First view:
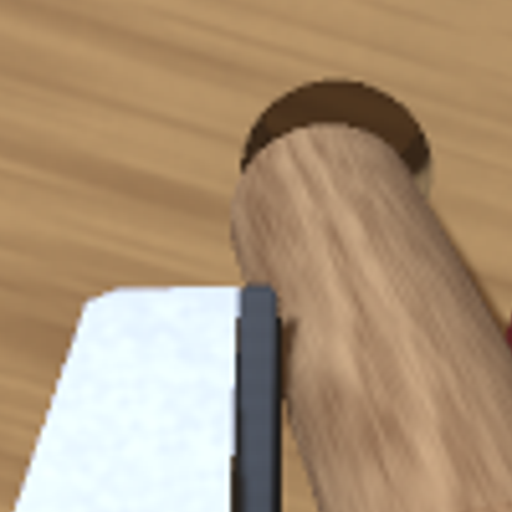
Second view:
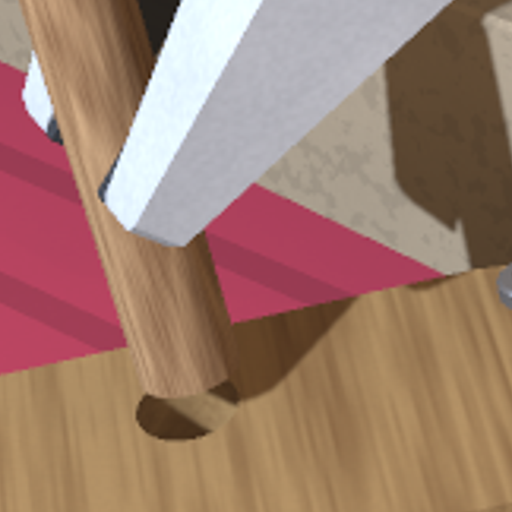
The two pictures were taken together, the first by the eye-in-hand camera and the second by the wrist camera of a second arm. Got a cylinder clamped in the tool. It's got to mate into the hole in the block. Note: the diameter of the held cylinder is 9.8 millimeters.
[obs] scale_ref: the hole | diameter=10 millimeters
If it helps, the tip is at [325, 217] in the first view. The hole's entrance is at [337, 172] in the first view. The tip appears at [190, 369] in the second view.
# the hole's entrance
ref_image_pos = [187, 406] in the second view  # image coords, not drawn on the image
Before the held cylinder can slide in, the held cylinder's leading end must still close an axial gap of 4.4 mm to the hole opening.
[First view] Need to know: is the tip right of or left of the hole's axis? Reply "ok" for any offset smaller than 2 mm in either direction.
ok

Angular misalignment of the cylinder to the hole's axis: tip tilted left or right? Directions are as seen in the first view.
left

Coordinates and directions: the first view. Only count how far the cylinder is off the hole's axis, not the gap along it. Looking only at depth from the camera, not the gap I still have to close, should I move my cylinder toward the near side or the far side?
Toward the near side.

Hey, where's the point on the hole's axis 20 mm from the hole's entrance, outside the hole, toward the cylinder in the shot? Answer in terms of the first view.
[326, 307]

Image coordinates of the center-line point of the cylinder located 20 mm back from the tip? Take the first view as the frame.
[389, 362]

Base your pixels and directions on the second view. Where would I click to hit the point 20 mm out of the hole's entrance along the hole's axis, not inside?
[144, 236]

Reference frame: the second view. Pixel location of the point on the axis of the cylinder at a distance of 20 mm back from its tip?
[132, 180]

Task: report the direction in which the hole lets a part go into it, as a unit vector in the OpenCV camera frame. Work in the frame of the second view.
[0.16, 0.75, 0.64]

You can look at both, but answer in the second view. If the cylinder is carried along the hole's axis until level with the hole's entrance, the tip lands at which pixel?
[199, 404]

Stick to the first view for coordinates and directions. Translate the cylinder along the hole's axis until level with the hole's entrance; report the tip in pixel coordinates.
[327, 191]

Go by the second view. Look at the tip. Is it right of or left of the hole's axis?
right

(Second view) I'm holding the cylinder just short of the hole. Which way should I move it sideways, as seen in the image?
Left.
